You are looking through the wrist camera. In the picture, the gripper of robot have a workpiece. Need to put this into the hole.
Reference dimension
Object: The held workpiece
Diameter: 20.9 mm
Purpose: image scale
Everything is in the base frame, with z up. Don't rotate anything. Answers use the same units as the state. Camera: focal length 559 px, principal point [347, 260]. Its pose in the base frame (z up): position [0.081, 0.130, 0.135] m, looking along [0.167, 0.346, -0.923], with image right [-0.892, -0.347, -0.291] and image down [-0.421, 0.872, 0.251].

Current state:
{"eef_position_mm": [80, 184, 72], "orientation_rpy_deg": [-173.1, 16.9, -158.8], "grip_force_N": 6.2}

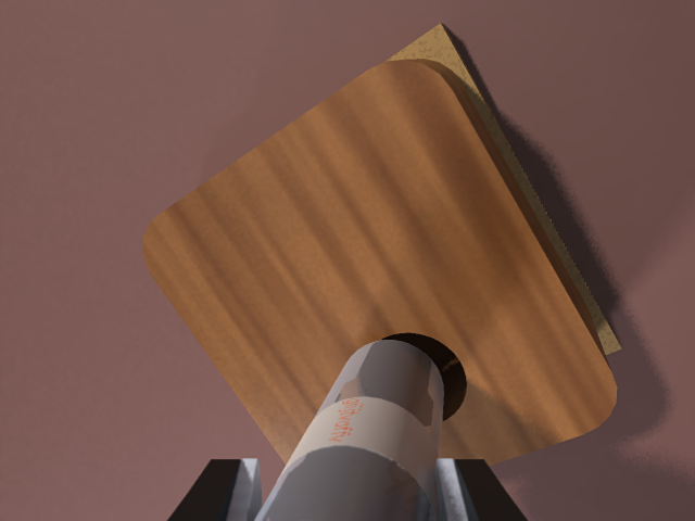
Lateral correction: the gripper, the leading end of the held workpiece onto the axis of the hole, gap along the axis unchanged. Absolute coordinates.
[77, 182, 72]
